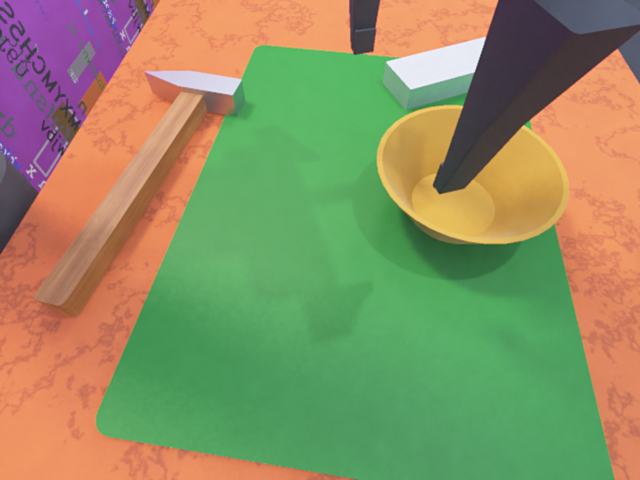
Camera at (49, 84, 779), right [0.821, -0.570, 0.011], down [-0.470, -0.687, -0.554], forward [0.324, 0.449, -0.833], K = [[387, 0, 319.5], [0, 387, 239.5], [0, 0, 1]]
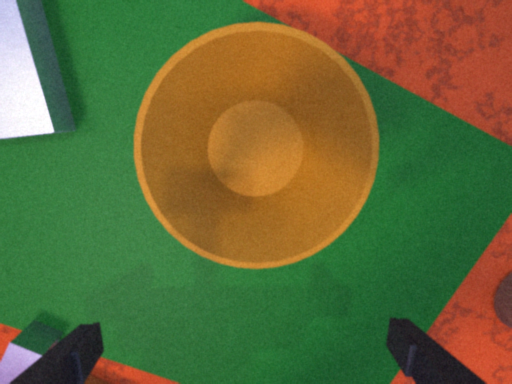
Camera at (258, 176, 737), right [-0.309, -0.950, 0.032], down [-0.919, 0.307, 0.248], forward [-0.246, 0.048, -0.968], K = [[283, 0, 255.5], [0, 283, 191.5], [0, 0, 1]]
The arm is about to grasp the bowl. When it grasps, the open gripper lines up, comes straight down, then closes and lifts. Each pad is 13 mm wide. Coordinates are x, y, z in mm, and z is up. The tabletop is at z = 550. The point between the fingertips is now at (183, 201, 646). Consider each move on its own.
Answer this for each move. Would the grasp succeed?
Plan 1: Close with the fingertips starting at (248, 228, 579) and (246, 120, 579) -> No
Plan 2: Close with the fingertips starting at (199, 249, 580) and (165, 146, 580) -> No
